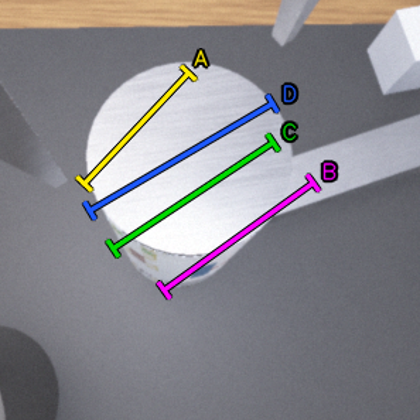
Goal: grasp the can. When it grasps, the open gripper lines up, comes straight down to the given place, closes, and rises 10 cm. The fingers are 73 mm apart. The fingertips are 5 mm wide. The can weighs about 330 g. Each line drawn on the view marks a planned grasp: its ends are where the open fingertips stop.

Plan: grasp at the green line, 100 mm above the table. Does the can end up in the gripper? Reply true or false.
true
